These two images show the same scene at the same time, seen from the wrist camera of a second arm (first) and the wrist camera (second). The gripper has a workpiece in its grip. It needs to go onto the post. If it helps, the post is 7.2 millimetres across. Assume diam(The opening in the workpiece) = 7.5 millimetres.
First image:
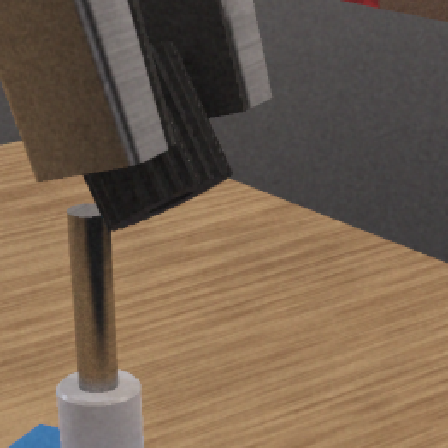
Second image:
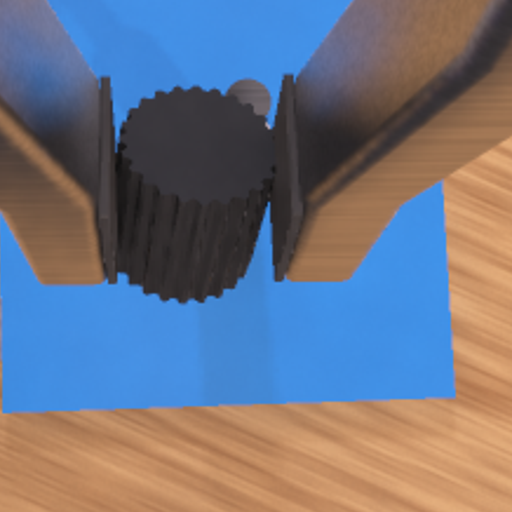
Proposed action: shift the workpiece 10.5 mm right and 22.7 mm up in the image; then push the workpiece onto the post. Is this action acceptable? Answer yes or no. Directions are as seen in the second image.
No. Tilt the workpiece's rear end 6 deg left and 32 deg down in the image, pivoting on its leading end. Then make that move, and push it straight on.
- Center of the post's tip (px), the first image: (88, 210)
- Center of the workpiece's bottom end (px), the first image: (170, 202)
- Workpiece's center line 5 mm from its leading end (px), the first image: (156, 172)
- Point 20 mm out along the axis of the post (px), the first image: (81, 89)
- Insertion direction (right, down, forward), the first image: [0.01, 0.89, 0.46]
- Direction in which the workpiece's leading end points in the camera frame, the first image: [0.42, 0.91, 0.07]
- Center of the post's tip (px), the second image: (247, 101)
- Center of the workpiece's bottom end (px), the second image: (179, 244)
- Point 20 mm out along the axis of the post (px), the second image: (259, 65)
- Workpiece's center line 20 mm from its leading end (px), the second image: (199, 148)
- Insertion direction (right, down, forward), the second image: [0.00, 0.10, 1.00]
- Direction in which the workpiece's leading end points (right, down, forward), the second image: [-0.11, 0.61, 0.79]
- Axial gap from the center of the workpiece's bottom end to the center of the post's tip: 7.7 mm
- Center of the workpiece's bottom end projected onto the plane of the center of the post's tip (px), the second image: (178, 250)
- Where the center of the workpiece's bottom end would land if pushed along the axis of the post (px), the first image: (172, 251)
